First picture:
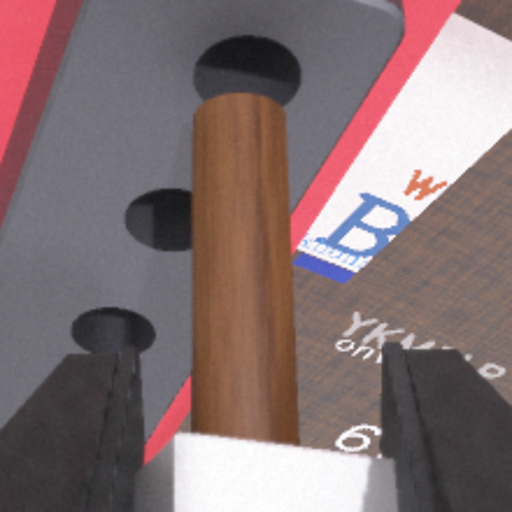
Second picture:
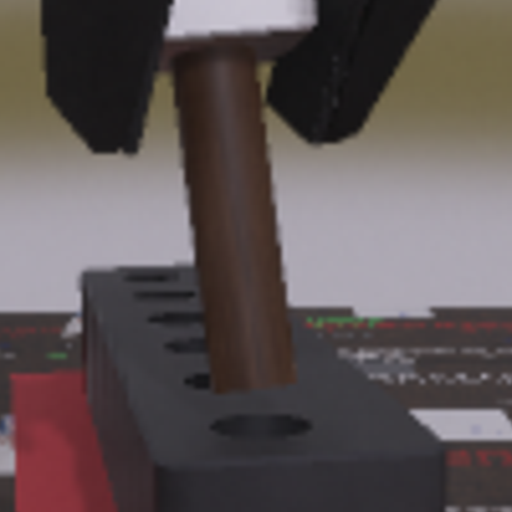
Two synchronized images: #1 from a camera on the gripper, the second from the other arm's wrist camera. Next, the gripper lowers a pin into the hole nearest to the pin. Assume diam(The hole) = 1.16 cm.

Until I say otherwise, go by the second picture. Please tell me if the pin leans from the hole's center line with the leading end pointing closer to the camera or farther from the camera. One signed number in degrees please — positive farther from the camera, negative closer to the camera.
-10
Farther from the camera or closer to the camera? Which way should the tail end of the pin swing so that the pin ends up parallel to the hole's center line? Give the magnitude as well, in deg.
10° closer
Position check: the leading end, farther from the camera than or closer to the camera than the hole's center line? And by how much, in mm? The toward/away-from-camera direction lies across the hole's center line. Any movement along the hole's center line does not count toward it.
2.6 mm farther
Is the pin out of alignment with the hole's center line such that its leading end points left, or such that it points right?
Right
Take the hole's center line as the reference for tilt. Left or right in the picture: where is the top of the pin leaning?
Left
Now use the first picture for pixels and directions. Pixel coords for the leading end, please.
[239, 120]
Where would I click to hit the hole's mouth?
[247, 77]
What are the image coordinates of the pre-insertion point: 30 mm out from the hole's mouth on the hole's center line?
[249, 301]
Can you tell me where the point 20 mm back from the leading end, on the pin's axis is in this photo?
[242, 289]
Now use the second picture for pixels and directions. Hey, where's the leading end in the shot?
[255, 387]
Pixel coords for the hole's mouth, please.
[260, 425]
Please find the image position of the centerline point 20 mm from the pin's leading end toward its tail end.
[232, 215]
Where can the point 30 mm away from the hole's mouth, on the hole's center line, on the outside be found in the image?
[258, 160]
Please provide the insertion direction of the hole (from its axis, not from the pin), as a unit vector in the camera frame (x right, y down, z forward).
[0.00, 0.94, 0.34]
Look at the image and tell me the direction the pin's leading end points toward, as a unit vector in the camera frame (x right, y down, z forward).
[0.12, 0.98, 0.17]
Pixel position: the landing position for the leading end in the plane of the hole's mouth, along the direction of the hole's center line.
[255, 420]
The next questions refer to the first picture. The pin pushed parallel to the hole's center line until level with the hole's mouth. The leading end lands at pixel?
[239, 95]
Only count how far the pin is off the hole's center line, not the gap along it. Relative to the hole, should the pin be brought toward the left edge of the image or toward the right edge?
It should be brought toward the right edge.
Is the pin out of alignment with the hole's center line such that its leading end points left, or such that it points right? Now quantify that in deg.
1° left
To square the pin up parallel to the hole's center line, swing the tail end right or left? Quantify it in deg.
1° left
